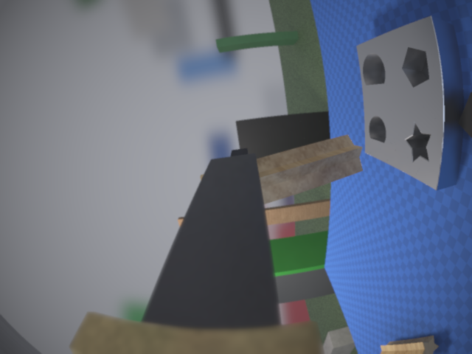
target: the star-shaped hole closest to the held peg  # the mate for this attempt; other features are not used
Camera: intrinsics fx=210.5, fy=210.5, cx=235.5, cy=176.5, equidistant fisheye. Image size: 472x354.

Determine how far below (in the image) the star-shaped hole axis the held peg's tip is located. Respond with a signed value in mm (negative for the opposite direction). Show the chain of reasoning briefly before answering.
Tip at (353, 154), star-shaped hole at (418, 143)
Gap along the axis ≈ 79.9 mm
Pushed straight in, it lands at (420, 146)
Its miss has a component of 3.0 px down in the image
Scale that way ≈ 1.08 px/mm
Offset = 3.0 / 1.08 = 2.8 mm
So: 2.8

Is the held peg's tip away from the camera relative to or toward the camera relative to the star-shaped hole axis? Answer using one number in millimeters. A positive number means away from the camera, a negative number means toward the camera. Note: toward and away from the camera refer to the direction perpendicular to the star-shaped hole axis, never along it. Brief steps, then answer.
Tip at (353, 154), star-shaped hole at (418, 143)
Gap along the axis ≈ 79.9 mm
Pushed straight in, it lands at (420, 146)
Its miss has a component of 2.4 px toward the camera
Scale that way ≈ 0.68 px/mm
Offset = 2.4 / 0.68 = 3.5 mm
So: -3.5

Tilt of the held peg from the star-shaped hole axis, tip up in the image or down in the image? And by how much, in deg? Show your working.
Tip at (353, 154)
50 mm back along its center line: (297, 171)
If it were straight, that would be at (293, 161)
The difference has a component of 10.1 px down in the image
At about 1.39 px/mm, that's 10.1 / 1.39 = 7.3 mm
Its rear end leans asin(7.3 / 50) = 8° that way, so its tip points up in the image
So: Up, 8°

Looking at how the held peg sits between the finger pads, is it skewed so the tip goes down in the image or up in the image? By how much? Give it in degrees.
Up, 5°

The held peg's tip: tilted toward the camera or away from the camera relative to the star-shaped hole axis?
Away

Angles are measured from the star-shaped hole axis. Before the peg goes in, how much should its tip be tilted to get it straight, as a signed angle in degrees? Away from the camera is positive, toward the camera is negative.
-8°

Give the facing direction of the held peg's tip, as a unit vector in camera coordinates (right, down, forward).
[0.96, -0.28, 0.06]

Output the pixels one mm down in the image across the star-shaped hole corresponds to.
1.1
